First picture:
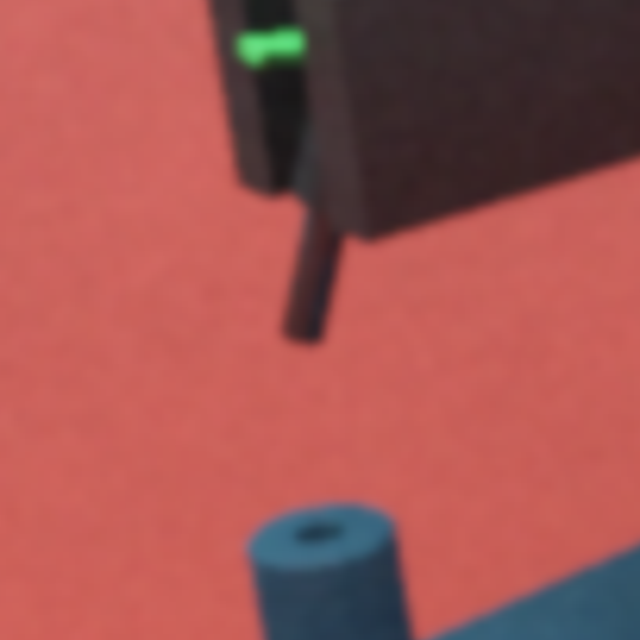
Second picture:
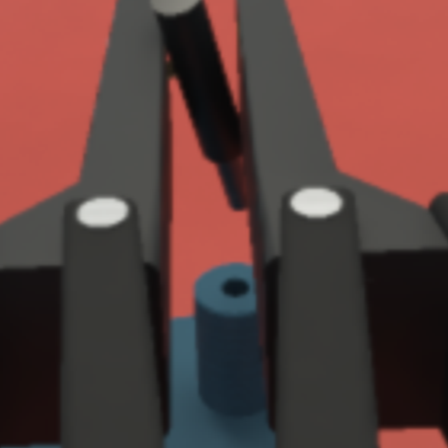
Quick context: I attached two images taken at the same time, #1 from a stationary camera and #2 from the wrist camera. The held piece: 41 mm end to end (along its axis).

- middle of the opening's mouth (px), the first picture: (320, 531)
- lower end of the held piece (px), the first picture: (301, 337)
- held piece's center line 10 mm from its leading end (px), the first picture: (324, 227)
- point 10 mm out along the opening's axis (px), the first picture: (302, 423)
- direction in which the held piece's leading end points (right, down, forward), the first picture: [-0.23, 0.86, 0.47]
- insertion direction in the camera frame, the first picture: [0.12, 0.87, 0.48]
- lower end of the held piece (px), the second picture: (240, 200)
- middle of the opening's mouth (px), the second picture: (235, 287)
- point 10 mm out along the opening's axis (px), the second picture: (233, 232)
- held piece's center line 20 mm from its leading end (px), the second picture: (211, 108)
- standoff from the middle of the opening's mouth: 17 mm
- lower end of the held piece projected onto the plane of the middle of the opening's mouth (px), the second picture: (243, 294)
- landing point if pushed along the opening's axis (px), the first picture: (332, 521)
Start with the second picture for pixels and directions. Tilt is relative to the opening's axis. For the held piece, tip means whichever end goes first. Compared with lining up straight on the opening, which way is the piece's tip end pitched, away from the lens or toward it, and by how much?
Away from the lens, 17°
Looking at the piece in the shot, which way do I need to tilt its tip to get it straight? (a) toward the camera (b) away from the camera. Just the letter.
a
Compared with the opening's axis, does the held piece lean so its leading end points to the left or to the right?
right
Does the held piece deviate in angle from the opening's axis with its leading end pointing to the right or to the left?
right
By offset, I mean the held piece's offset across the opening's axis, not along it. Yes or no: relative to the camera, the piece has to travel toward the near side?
No
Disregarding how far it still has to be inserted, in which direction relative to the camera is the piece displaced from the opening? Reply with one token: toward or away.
toward
